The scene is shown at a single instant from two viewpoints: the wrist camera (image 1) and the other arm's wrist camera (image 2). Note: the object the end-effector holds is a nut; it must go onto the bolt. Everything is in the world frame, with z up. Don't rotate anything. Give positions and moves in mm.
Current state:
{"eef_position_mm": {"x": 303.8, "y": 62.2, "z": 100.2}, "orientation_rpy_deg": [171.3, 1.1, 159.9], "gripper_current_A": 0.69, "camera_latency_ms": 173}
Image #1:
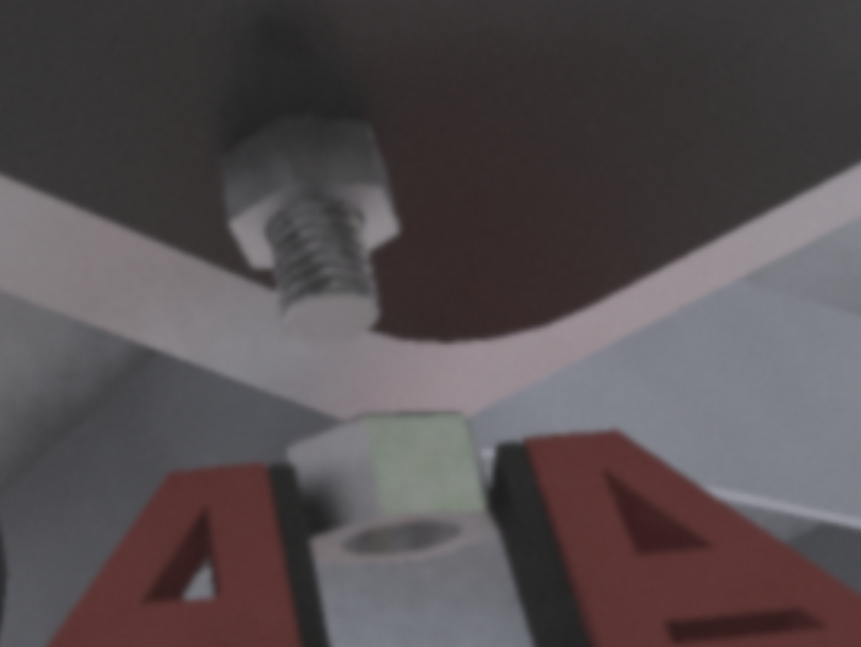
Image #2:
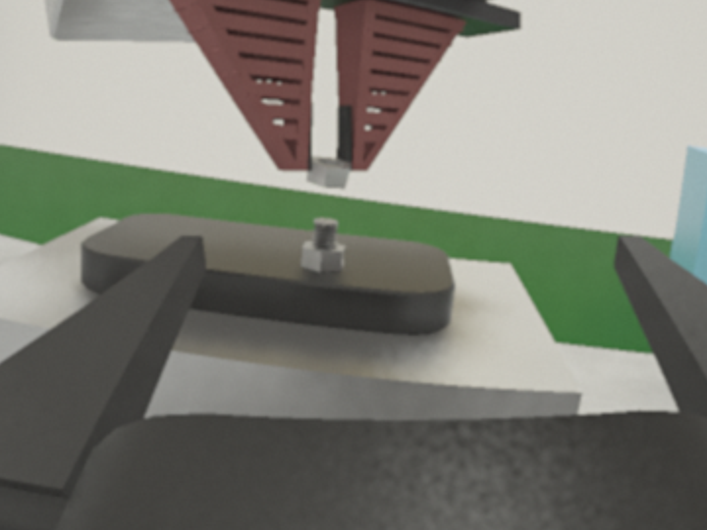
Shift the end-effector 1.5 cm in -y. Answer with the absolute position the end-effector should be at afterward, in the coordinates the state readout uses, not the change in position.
{"x": 303.8, "y": 47.2, "z": 100.2}
